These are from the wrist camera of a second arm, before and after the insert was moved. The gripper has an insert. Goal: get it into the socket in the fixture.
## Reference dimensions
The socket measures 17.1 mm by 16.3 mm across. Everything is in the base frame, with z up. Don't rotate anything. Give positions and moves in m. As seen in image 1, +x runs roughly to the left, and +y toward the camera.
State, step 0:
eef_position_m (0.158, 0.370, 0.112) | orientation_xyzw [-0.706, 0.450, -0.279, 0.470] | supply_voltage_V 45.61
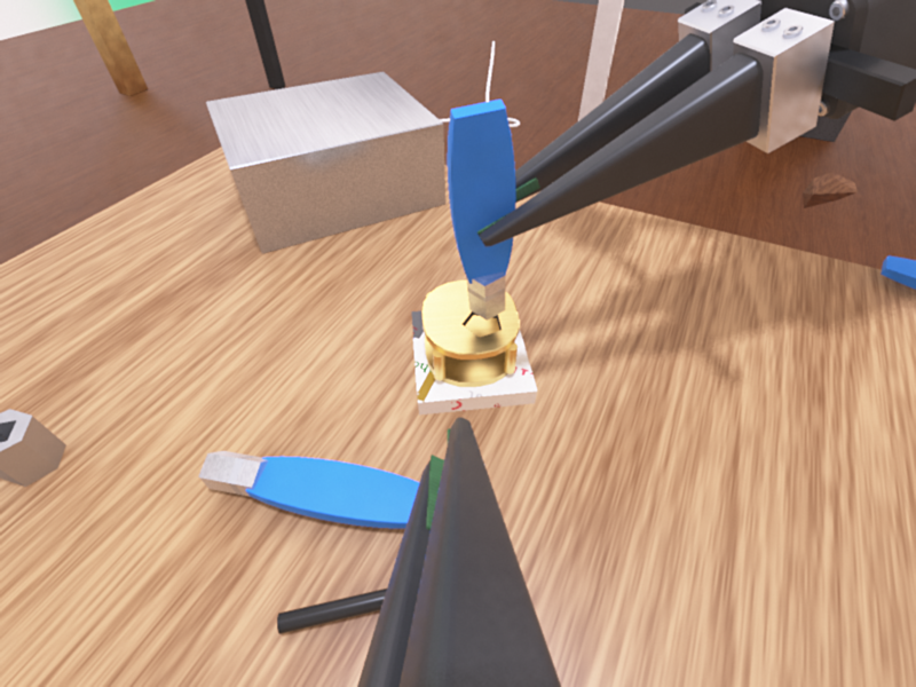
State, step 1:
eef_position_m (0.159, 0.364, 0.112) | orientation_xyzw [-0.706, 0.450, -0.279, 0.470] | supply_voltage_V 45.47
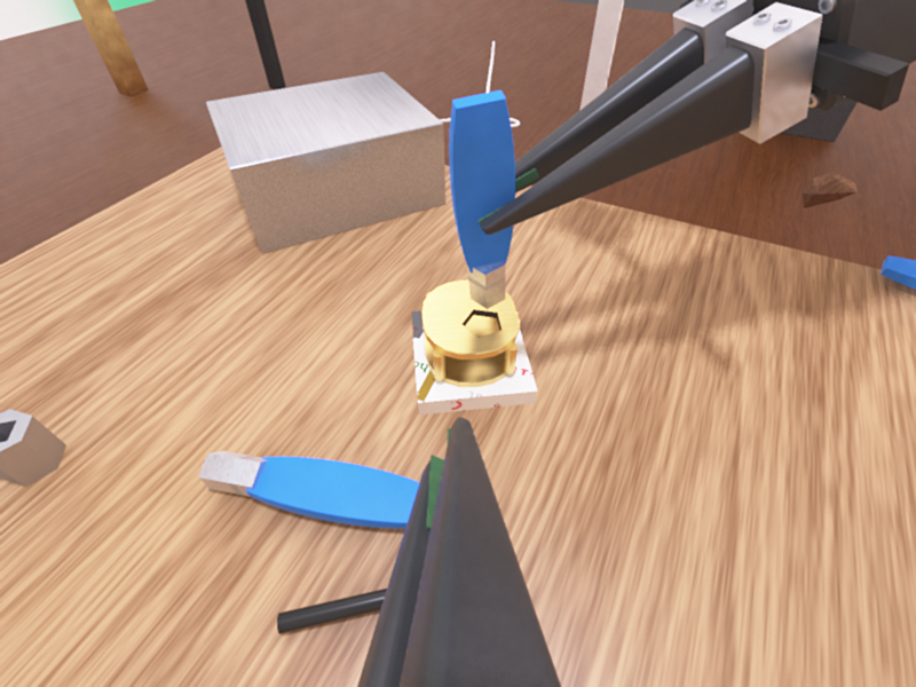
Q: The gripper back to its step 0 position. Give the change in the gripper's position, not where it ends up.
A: (-0.001, 0.006, 0.000)
